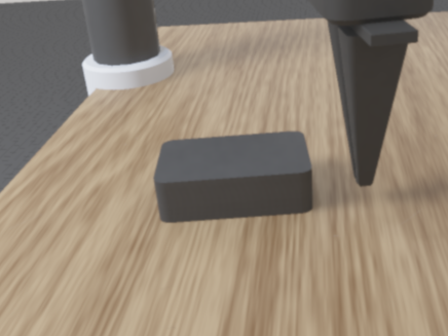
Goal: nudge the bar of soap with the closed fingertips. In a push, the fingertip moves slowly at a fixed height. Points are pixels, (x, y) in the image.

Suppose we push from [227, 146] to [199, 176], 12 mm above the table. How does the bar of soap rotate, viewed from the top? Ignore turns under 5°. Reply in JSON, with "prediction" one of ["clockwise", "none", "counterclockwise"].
{"prediction": "counterclockwise"}
